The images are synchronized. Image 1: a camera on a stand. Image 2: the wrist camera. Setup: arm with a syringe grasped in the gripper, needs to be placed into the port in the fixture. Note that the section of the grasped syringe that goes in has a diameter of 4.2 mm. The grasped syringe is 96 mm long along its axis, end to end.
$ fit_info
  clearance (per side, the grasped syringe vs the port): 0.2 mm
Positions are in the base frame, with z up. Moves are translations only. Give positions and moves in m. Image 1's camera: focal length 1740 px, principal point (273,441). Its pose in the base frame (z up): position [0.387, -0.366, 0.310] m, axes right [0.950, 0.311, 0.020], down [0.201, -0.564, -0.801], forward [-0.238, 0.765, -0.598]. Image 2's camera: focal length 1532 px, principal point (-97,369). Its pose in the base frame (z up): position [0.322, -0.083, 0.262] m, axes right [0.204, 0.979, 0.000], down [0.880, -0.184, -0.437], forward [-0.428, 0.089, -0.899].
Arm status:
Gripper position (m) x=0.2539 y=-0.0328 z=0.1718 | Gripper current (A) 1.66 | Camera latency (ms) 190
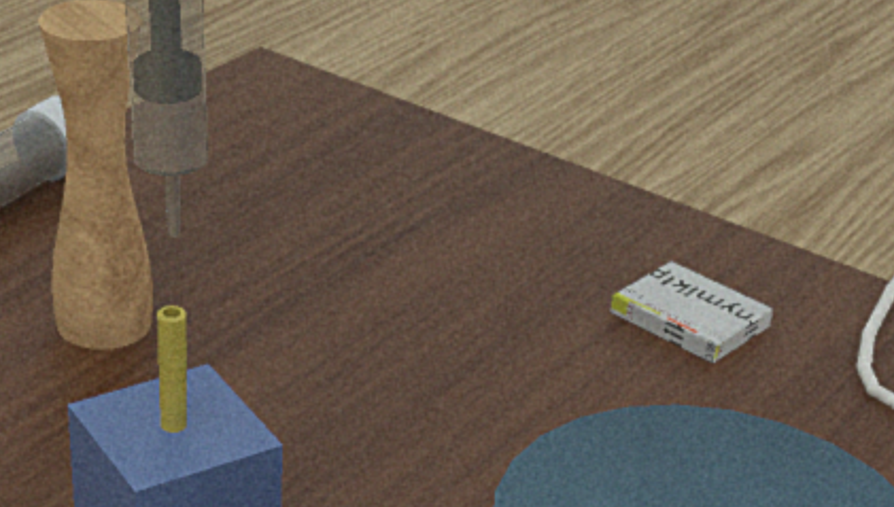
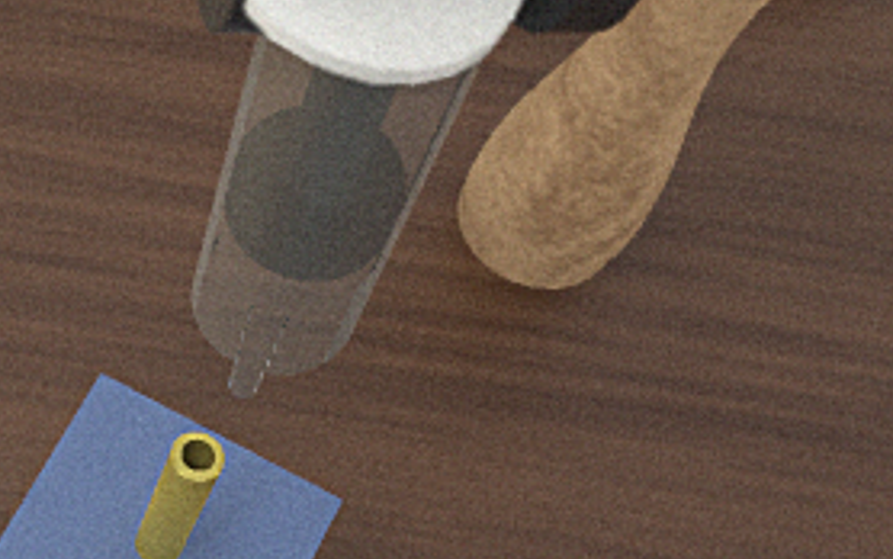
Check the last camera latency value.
190 ms
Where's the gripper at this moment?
x=0.2539 y=-0.0328 z=0.1718
